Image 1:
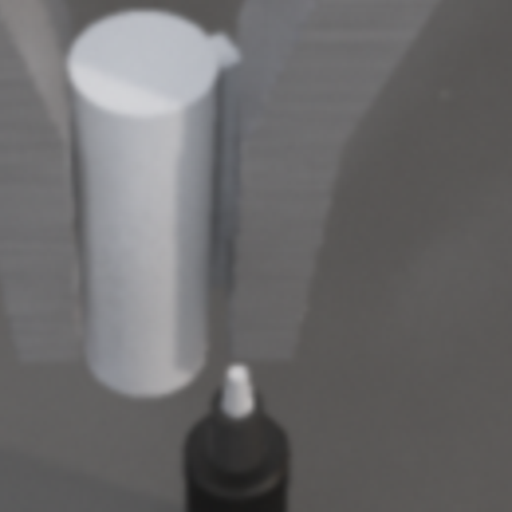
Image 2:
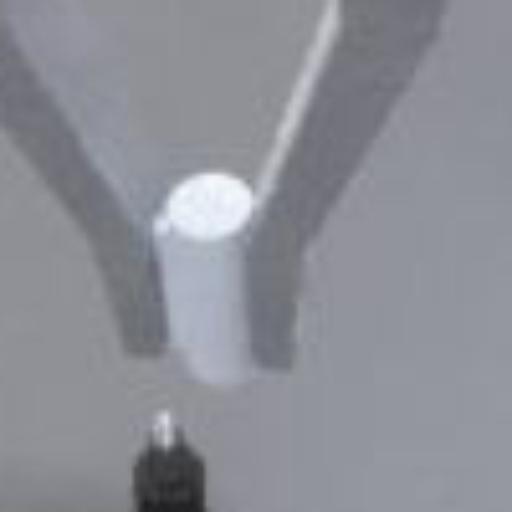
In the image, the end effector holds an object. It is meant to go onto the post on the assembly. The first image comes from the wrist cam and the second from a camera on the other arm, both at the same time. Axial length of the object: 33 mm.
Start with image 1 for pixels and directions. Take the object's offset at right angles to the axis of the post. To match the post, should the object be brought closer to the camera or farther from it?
Farther
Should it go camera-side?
No.
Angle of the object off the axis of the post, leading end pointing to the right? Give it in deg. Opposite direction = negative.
-2
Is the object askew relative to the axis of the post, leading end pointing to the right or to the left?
left
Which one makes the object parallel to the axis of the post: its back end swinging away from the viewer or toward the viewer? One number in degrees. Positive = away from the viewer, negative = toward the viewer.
-3
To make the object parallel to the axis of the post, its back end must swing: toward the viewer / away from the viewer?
toward
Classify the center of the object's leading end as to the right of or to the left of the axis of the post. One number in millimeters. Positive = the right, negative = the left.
-9
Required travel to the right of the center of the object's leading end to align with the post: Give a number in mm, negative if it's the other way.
9
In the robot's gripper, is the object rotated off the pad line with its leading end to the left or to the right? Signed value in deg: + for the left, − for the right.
0
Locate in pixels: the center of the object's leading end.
(145, 350)
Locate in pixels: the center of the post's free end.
(237, 372)
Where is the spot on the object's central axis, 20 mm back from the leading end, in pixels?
(144, 190)
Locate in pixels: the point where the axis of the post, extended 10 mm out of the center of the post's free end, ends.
(238, 308)
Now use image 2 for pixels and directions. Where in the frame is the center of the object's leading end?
(225, 357)
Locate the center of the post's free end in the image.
(164, 418)
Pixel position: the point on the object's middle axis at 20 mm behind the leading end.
(216, 269)
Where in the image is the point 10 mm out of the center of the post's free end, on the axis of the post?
(161, 377)
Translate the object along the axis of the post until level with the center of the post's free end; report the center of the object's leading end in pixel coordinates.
(226, 400)
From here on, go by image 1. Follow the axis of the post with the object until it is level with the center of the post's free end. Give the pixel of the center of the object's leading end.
(150, 415)
